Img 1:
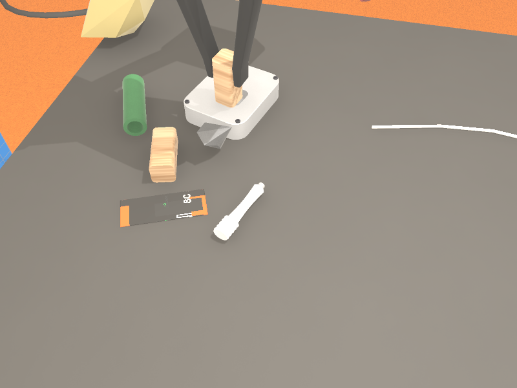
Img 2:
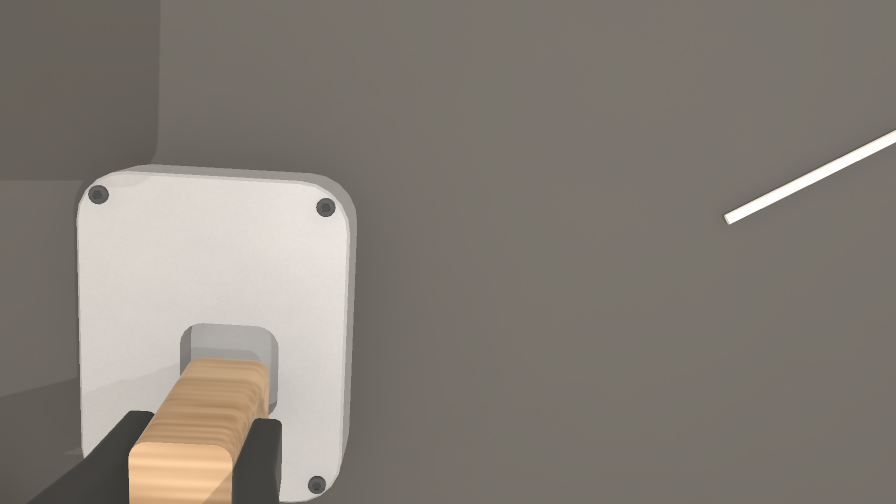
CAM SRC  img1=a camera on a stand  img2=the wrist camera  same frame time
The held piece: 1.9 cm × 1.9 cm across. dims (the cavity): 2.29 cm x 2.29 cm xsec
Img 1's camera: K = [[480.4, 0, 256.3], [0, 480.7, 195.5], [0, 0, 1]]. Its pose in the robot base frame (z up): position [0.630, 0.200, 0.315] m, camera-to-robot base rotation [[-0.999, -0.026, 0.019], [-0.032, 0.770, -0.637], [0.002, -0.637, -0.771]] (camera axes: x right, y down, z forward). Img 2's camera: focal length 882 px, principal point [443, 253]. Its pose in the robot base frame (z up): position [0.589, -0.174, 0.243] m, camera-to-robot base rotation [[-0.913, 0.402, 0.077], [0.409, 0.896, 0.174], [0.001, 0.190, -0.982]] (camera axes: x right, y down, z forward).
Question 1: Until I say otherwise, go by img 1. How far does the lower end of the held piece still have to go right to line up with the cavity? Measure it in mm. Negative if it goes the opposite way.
3.1
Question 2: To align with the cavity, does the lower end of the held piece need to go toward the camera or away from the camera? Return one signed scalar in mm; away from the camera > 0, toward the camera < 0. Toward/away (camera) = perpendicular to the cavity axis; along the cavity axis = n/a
4.8
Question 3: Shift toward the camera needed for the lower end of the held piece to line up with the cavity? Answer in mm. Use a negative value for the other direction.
-4.8
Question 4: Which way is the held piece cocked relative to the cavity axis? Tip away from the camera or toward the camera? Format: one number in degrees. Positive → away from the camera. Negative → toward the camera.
4
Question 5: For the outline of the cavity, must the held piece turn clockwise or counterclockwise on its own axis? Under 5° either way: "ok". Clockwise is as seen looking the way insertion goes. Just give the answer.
ok
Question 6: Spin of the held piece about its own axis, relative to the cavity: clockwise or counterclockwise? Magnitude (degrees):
Clockwise, 1°
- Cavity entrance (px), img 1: [232, 95]
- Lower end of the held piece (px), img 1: [229, 98]
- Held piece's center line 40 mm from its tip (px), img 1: [226, 60]
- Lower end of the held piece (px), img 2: [227, 396]
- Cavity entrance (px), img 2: [229, 371]
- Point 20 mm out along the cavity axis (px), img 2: [206, 402]
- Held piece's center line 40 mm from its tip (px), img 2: [184, 482]
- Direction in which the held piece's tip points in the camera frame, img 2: [-0.03, -0.25, 0.97]
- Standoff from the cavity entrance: 0.9 mm
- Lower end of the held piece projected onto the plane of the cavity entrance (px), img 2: [228, 395]
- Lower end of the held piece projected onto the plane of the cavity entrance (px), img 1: [229, 99]
